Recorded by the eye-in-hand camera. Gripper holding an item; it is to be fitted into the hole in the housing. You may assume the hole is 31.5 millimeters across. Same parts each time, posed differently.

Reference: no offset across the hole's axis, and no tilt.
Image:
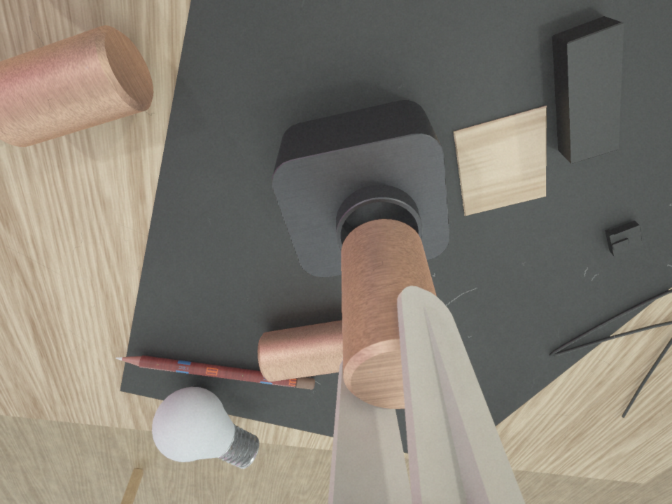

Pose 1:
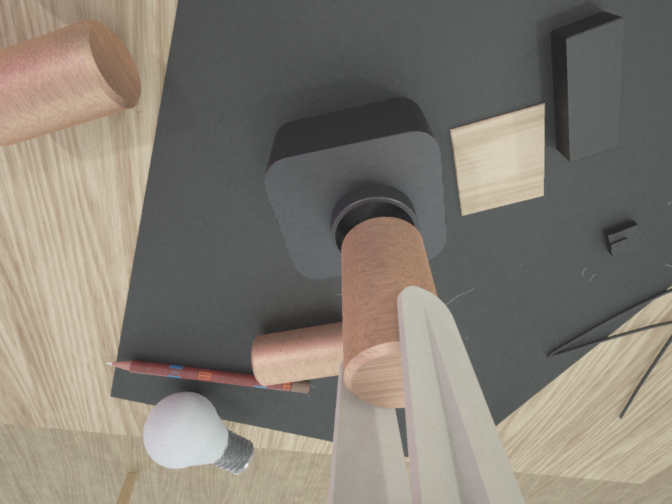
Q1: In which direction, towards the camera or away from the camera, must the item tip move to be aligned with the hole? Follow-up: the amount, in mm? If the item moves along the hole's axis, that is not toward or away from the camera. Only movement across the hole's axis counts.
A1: 1.4 mm towards
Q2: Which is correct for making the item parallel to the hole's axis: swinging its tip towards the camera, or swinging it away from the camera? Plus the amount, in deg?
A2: 2° away
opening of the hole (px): (375, 236)

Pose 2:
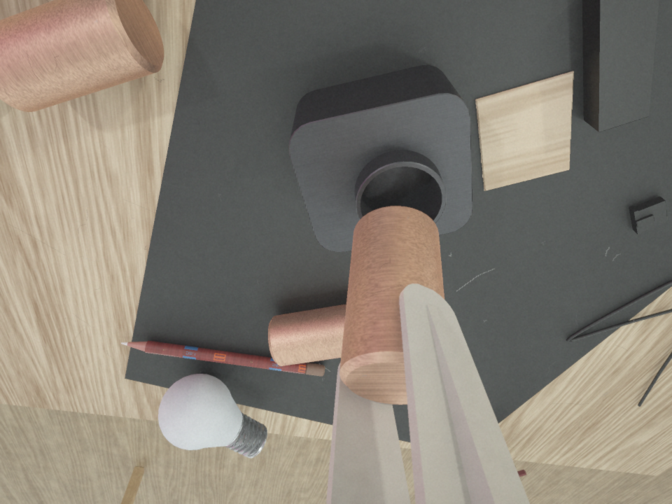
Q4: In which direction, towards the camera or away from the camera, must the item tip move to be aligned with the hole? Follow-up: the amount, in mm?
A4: 4.8 mm towards
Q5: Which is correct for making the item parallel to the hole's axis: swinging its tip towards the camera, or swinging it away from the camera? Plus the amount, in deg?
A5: 9° away
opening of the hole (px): (400, 203)

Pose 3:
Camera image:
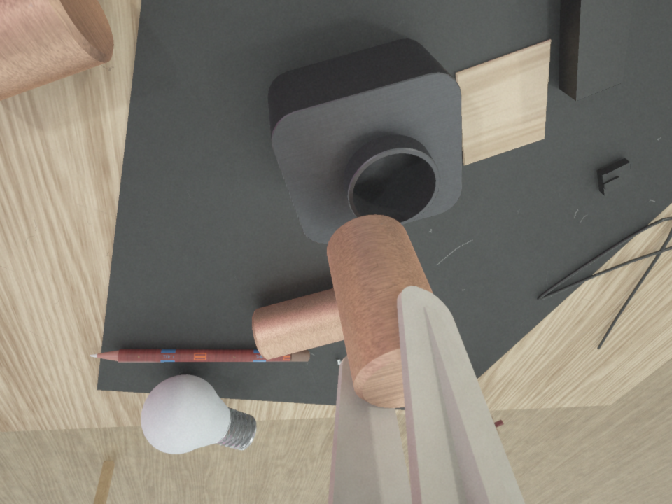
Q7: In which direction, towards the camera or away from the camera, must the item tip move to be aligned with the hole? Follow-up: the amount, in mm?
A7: 12.3 mm towards
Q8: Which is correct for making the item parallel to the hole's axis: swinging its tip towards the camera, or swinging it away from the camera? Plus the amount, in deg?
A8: 0°
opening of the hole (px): (394, 191)

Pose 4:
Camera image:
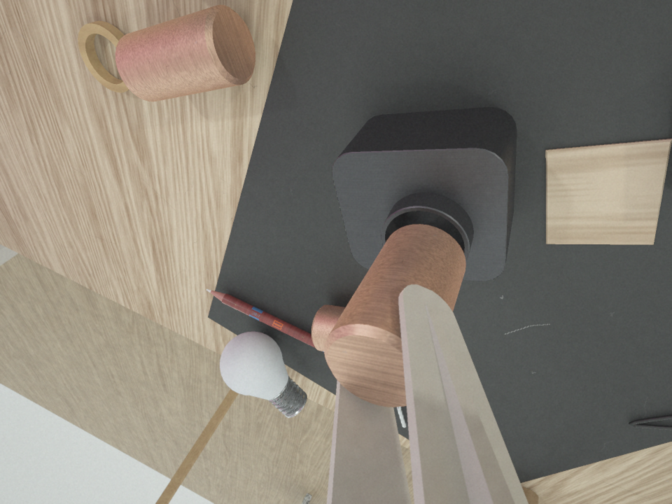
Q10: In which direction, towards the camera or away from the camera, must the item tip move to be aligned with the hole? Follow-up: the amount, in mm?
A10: 0.1 mm towards
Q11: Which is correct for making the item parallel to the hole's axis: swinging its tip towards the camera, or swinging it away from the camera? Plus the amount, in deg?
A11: 6° towards
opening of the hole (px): (423, 244)

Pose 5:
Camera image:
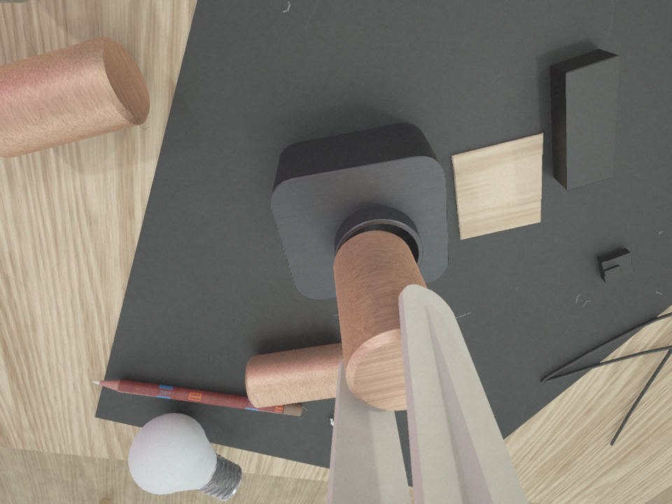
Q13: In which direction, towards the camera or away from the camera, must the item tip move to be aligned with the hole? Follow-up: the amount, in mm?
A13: 1.1 mm towards
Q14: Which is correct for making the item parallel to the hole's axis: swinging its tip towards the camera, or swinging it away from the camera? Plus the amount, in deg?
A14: 4° towards
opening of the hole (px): (379, 257)

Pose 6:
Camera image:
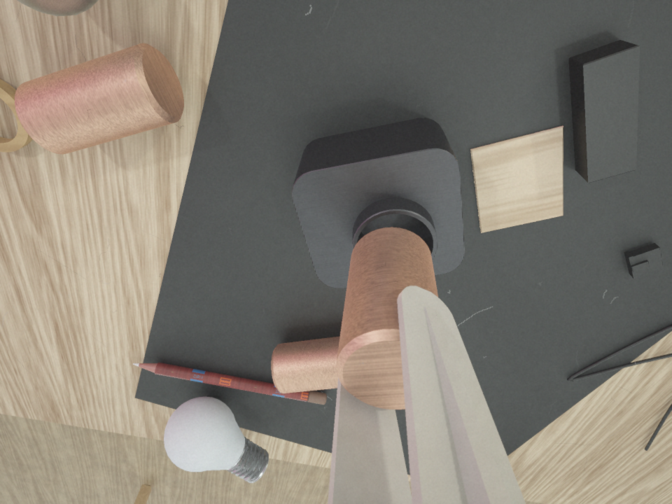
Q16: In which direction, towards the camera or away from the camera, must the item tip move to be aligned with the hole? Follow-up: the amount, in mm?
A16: 0.9 mm away
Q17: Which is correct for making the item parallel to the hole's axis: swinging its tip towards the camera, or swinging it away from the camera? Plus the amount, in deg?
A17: 4° towards
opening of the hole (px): (394, 247)

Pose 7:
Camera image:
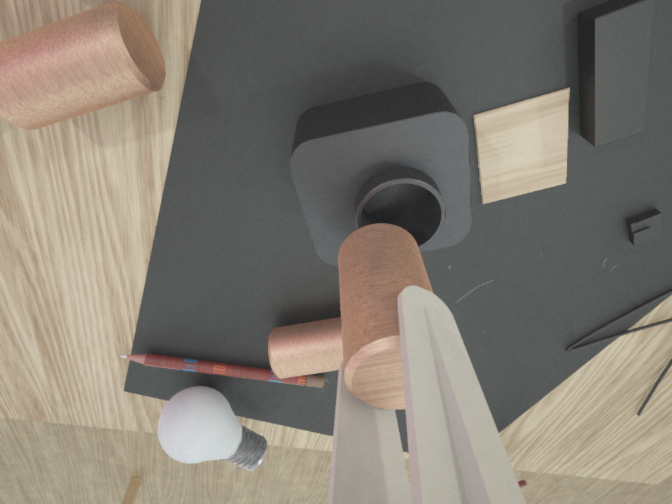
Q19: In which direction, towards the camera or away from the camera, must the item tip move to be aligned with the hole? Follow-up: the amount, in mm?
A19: 8.6 mm towards
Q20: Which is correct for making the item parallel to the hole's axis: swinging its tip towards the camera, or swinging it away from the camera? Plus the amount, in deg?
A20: 2° towards
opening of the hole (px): (400, 219)
